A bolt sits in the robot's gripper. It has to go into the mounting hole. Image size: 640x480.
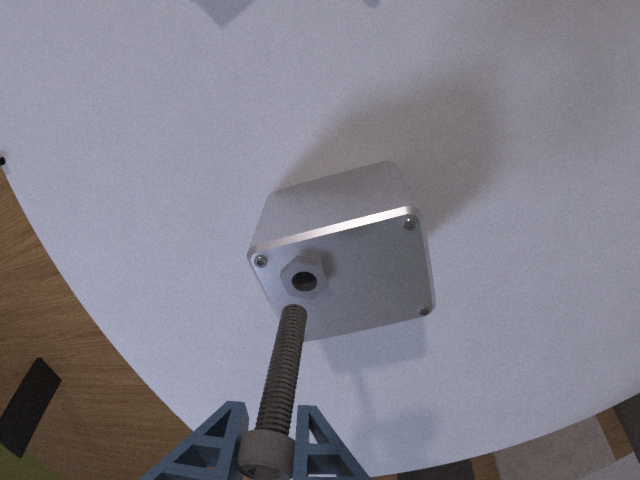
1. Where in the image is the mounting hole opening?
(304, 281)
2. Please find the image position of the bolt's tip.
(294, 312)
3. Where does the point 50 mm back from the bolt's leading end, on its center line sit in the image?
(264, 468)
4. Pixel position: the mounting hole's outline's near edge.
(305, 271)
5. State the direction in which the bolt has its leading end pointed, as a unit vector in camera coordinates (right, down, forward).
[0.08, -0.51, 0.86]
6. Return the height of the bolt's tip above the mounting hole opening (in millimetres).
16.8 mm
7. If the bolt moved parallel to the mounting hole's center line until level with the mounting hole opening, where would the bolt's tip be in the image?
(298, 279)
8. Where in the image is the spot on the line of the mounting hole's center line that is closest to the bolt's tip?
(301, 315)
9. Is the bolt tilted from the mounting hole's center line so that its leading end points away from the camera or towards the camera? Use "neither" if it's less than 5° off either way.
neither
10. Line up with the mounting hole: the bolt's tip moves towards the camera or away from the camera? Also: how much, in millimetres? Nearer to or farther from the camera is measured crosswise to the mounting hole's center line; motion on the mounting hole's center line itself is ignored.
away, 1.0 mm
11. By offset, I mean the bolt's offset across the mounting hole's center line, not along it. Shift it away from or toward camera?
Away
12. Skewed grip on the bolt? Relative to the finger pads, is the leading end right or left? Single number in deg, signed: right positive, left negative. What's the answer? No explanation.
4
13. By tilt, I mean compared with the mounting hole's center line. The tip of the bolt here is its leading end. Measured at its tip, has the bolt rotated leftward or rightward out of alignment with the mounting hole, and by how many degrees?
Rightward, 3°
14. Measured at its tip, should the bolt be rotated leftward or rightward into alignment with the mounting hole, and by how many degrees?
Leftward, 3°
